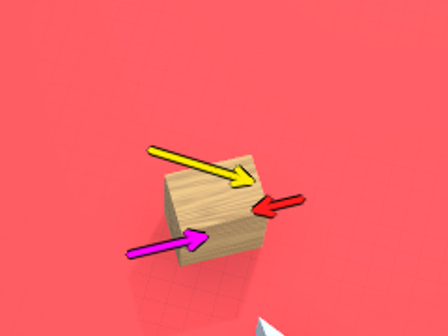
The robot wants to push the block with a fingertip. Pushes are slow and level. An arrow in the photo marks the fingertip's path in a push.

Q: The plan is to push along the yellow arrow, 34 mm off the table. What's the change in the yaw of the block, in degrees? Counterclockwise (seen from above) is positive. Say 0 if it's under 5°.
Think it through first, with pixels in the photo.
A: The push goes from (150, 150) to (249, 181).
In the photo, it goes mostly right.
The center of mass is at (214, 211). Projected to the push's height, it's at (215, 206).
The push's line passes above the center of mass.
Pushing right, above the center of mass, turns it clockwise.
Answer: -22
